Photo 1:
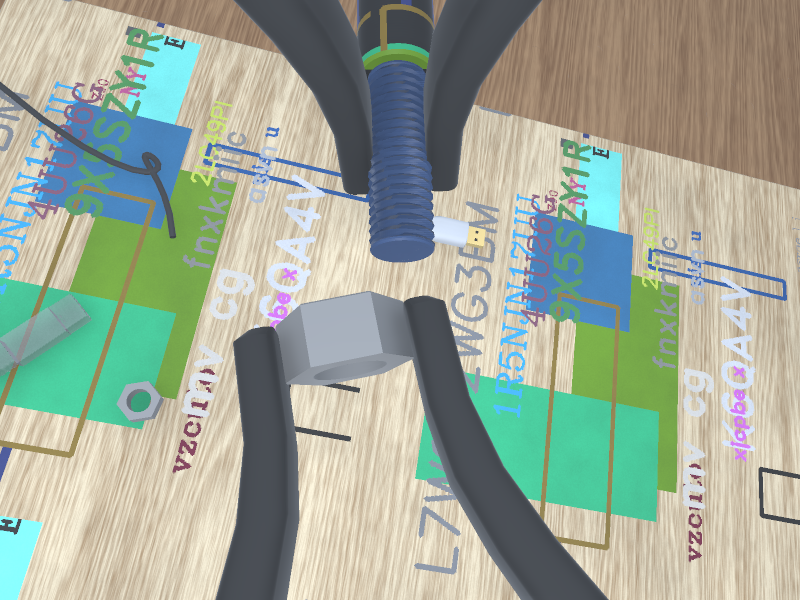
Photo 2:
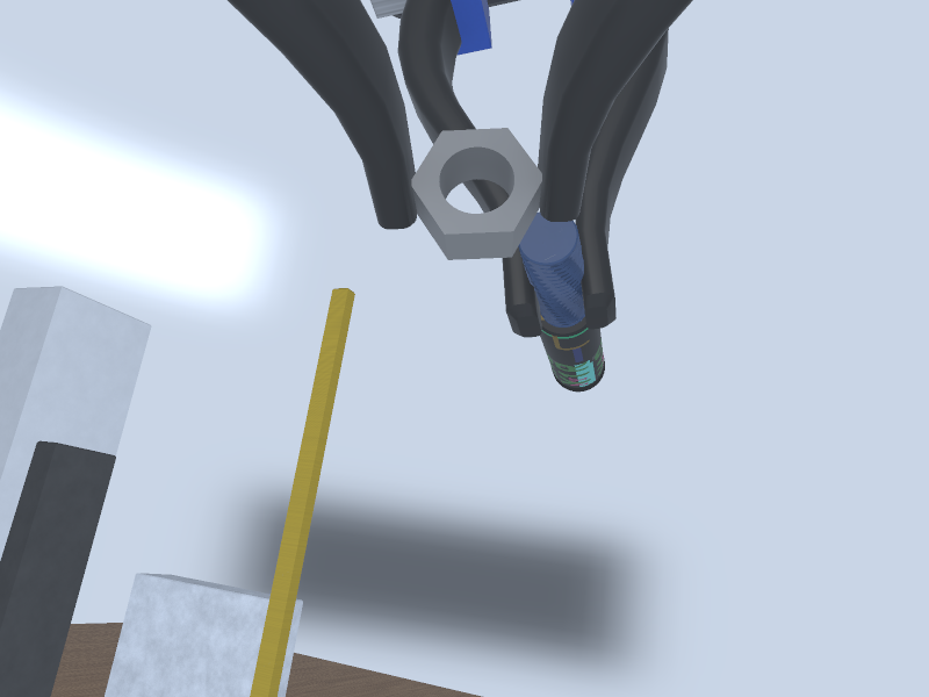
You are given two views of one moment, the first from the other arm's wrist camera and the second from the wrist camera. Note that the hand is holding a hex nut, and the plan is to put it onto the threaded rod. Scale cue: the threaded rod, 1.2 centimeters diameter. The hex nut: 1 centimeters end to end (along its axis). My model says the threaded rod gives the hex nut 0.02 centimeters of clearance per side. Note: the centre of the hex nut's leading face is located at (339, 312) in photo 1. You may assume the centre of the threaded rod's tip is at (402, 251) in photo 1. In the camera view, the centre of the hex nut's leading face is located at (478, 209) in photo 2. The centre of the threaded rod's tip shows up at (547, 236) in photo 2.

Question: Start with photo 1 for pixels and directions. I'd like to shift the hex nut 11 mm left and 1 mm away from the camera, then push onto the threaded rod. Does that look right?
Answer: No. That move goes the wrong way. Tilt the hex nut's back end 10° left, pivoting on its leading end. Shift the hex nut 11 mm right and 1 mm away from the camera. Then guide it straight on.
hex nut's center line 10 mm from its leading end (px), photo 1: (350, 369)
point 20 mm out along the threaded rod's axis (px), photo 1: (405, 362)
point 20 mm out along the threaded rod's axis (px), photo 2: (534, 181)
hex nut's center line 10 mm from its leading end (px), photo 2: (476, 180)
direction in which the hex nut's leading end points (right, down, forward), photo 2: [0.04, 0.30, 0.95]
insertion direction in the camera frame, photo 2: [0.22, 0.30, 0.93]
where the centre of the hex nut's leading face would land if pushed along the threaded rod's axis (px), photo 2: (489, 238)
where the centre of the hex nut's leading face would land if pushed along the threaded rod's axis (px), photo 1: (339, 250)
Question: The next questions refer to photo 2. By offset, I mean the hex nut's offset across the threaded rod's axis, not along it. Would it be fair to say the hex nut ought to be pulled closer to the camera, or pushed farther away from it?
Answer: pulled
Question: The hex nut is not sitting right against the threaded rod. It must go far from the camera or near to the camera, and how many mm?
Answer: Near to the camera, by 4 mm.
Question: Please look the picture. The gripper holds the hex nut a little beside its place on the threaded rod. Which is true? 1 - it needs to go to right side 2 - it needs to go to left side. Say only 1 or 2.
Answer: 1
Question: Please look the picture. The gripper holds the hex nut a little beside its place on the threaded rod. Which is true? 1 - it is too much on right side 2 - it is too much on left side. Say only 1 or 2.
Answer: 2
